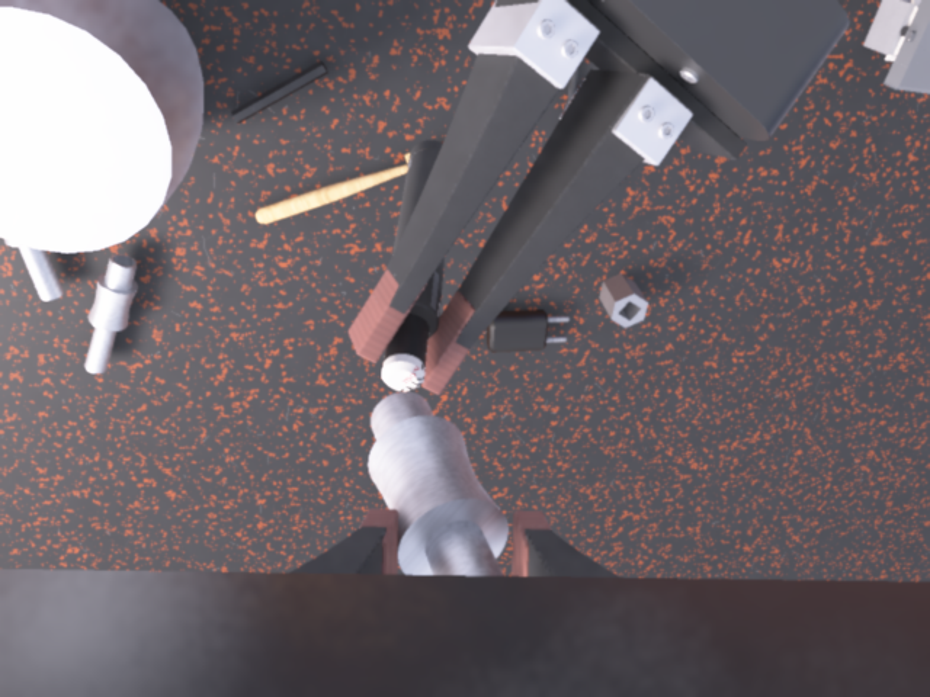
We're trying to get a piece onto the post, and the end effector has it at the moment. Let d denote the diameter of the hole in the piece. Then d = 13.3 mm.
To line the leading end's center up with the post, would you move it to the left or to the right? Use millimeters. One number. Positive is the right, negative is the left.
-0.8
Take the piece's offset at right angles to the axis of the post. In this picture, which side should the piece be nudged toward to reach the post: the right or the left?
It should be nudged toward the left.
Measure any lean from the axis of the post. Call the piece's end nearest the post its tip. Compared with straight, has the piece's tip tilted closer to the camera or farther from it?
Farther from the camera.
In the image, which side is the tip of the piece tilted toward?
Left
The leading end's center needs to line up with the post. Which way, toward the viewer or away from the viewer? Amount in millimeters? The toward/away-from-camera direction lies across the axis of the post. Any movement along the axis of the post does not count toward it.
2.3 mm toward
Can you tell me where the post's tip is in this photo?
[402, 381]
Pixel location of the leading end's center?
[400, 416]
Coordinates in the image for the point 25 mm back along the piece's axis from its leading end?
[424, 472]
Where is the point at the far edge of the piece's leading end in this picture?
[400, 441]
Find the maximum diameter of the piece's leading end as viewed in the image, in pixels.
61
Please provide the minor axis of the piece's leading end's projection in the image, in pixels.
47
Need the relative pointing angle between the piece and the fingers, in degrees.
35
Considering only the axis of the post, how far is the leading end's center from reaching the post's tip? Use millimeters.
11.2 mm
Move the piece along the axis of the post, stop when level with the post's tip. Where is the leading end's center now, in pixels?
[404, 386]
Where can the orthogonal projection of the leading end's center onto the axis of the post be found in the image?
[398, 411]
